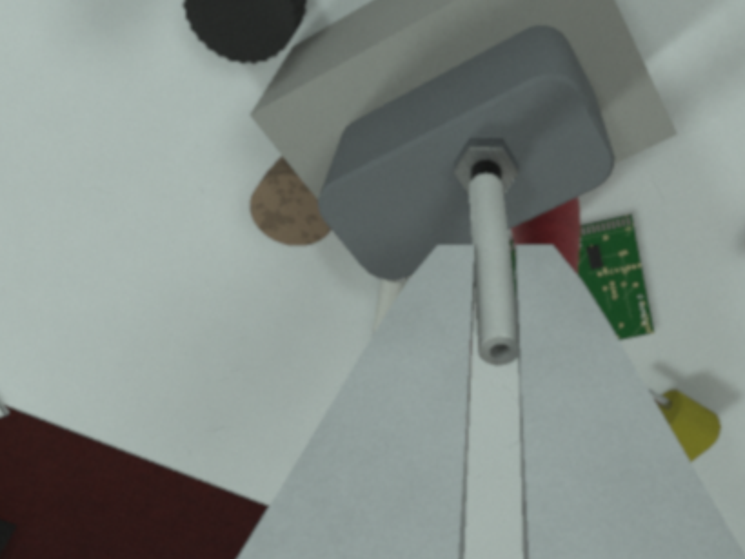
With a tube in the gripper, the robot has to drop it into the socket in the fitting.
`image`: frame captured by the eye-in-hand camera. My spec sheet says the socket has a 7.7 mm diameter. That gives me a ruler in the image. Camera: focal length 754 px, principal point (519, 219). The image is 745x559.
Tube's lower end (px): (485, 187)
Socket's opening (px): (485, 173)
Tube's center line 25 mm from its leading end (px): (491, 255)
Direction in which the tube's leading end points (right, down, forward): [-0.08, -0.58, 0.81]
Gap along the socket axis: 5.2 mm
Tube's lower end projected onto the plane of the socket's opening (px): (485, 176)
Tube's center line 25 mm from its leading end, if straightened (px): (485, 250)
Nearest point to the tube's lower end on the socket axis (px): (485, 185)

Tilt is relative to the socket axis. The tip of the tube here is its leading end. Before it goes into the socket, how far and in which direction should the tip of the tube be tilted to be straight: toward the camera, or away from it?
3° away from the camera

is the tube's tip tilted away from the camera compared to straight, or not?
no

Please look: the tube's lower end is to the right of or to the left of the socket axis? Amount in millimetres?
0.0 mm

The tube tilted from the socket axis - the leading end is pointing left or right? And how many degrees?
3 degrees left

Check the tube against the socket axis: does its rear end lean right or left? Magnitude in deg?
3 degrees right
